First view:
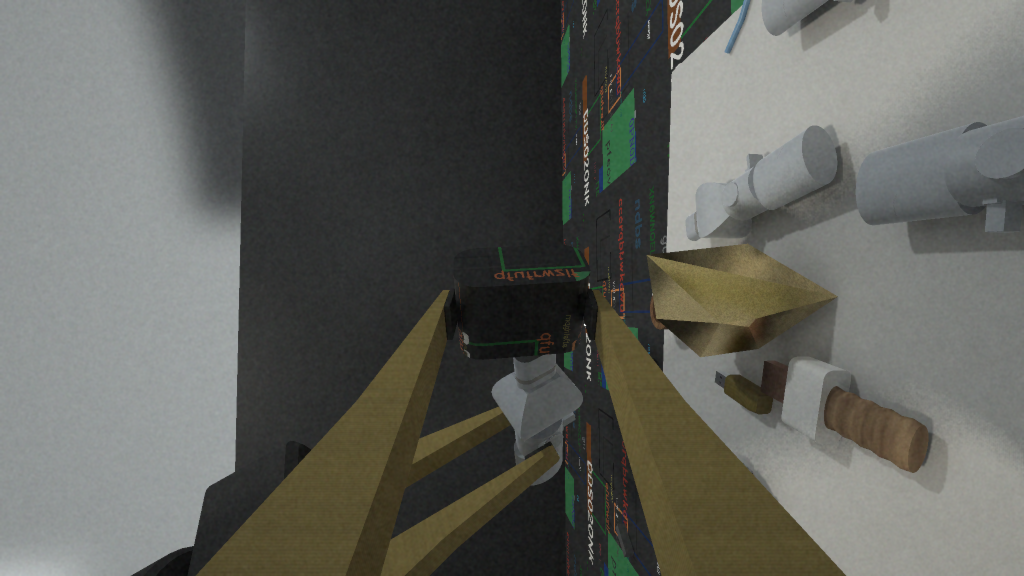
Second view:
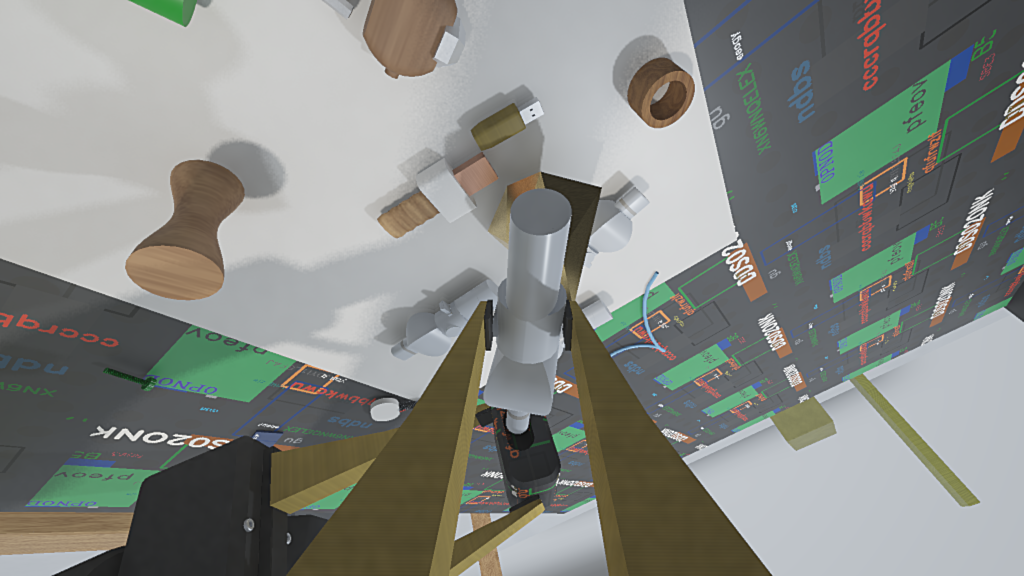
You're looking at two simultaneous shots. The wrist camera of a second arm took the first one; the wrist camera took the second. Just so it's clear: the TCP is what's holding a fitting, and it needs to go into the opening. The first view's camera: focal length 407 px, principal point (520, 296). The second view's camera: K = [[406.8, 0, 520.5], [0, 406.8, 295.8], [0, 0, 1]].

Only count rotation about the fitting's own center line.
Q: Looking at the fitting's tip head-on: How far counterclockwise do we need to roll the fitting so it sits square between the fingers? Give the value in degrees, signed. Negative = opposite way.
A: -9
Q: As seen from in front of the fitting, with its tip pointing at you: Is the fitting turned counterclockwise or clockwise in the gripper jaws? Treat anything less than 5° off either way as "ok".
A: counterclockwise
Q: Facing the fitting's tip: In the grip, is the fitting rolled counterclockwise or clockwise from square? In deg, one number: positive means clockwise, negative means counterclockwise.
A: -9
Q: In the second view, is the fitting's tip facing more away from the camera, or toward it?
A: away
